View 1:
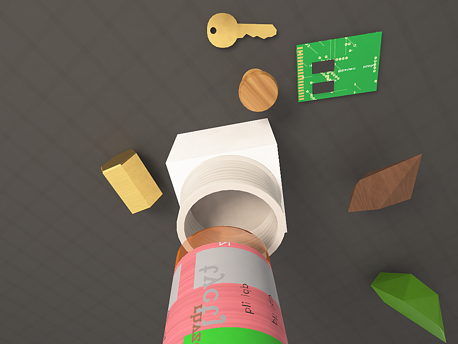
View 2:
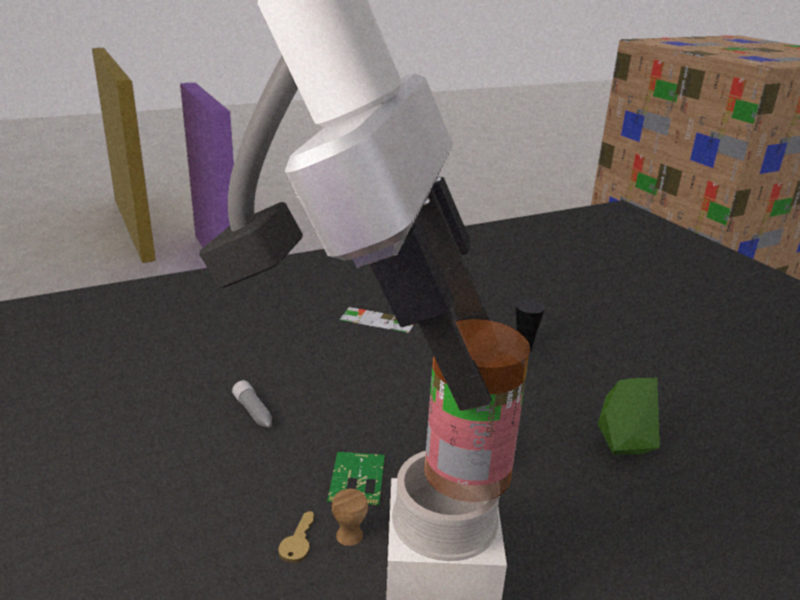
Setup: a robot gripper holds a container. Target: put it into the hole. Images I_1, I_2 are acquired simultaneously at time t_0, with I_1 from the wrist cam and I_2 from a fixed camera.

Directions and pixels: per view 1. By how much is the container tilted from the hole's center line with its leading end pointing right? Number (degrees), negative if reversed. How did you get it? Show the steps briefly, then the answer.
Leading end at (222, 259)
30 mm back along its center line: (224, 307)
If it were straight, that would be at (221, 307)
The difference has a component of 2.4 px right
At about 2.13 px/mm, that's 2.4 / 2.13 = 1.1 mm
Its back end leans asin(1.1 / 30) = 2° that way, so its leading end points left
Answer: -2
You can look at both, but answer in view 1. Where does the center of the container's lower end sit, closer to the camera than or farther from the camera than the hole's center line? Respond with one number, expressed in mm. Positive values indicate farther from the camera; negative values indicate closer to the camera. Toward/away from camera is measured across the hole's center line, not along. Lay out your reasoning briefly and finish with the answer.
View 1: leading end at (222, 259), hole at (230, 229)
View 2: leading end at (467, 474), hole at (448, 482)
Let g be the gap along the axis, d the offset away from view 1's camera, and s the offset to the right in view 1
s ≈ -4.6 mm
In view 1 it looks 16.5 mm out along the axis: 0.64 g + 0.77 d + 0.02 s = 16.5
In view 2 it looks 10.7 mm across the axis (right is positive): 1.0 d + 0.09 s = 10.7
Solving: g = 12.6 mm, d = 11.1 mm
Answer: 11.1
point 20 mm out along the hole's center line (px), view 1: (231, 254)
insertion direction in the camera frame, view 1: [0.01, -0.48, 0.88]
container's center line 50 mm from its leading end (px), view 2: (475, 404)
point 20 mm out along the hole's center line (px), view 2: (450, 456)
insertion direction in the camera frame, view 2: [-0.04, 0.89, 0.46]
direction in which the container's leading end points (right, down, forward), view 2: [-0.05, 0.91, 0.42]
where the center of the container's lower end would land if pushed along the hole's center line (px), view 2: (465, 490)
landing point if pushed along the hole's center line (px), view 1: (223, 244)
